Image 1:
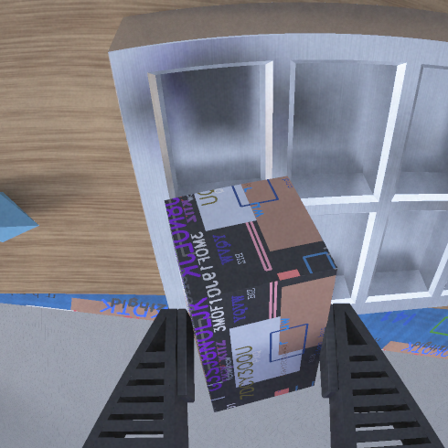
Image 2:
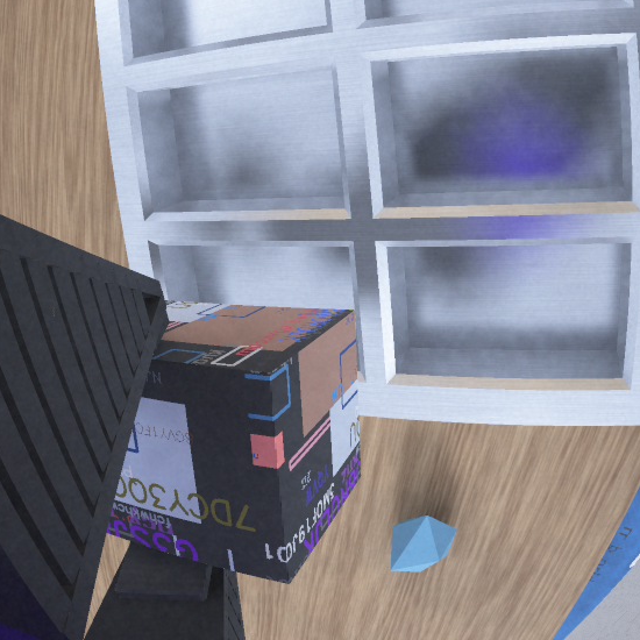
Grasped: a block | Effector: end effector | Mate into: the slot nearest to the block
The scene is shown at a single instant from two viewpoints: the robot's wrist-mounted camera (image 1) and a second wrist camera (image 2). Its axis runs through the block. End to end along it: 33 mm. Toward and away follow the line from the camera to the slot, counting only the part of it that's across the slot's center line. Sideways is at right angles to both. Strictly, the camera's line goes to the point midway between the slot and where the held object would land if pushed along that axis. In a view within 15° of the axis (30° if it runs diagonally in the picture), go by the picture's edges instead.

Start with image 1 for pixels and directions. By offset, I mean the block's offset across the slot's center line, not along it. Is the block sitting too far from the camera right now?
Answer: Yes
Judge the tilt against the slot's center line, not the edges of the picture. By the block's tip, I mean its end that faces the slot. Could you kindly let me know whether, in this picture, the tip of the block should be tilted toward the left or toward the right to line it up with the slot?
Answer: The tip should be tilted toward the right.
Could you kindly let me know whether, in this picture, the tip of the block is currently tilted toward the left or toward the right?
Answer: The tip is tilted toward the left.
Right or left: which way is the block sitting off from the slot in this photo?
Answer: right
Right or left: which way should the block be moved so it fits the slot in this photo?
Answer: left
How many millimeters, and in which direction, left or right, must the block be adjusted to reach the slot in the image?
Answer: 0.8 mm, left
